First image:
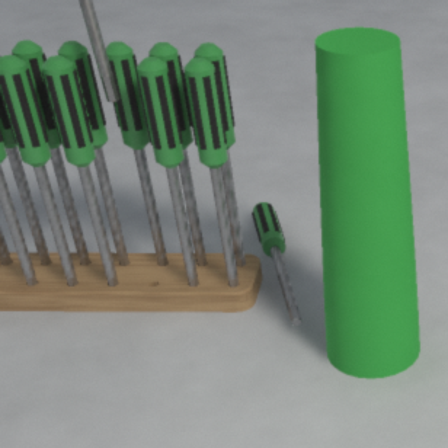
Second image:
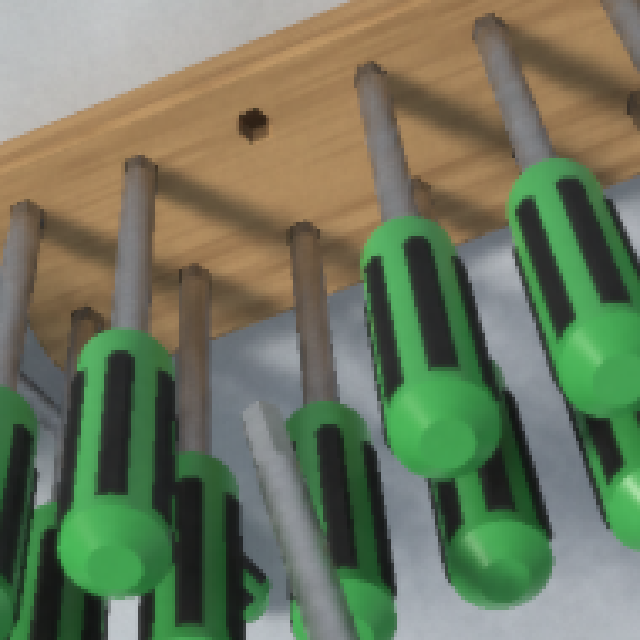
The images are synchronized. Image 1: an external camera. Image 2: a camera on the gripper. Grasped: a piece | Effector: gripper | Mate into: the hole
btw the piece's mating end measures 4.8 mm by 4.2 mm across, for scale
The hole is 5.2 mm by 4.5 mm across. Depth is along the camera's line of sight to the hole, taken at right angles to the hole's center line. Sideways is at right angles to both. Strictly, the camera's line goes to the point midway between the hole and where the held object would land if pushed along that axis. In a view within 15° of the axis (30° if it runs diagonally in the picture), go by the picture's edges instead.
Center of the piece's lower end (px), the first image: (113, 101)
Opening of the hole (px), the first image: (153, 283)
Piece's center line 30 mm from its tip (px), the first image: (91, 23)
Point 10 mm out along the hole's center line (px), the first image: (149, 265)
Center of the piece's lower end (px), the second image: (260, 417)
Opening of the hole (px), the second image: (254, 126)
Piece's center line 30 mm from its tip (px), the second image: (318, 592)
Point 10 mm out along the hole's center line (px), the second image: (256, 152)
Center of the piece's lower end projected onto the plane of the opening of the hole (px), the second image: (244, 118)
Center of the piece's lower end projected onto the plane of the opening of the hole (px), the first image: (154, 285)
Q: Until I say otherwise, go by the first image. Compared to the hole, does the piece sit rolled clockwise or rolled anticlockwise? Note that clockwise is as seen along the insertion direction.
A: Anticlockwise
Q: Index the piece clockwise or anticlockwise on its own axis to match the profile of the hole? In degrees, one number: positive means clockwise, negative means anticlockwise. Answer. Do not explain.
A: +13
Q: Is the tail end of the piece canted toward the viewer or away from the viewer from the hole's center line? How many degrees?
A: Away, 10 degrees
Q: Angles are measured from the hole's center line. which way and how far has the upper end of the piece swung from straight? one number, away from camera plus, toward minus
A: +10°
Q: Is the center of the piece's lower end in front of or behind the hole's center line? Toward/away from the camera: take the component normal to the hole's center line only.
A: In front
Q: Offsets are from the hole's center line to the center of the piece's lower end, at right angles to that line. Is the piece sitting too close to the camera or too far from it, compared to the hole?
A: Too close
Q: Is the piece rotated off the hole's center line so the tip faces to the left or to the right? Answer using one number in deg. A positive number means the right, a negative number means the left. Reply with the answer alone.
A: +3
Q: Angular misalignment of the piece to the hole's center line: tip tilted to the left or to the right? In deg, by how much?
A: Right, 3 degrees
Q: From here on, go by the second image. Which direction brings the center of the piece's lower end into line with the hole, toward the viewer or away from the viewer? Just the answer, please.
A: Away
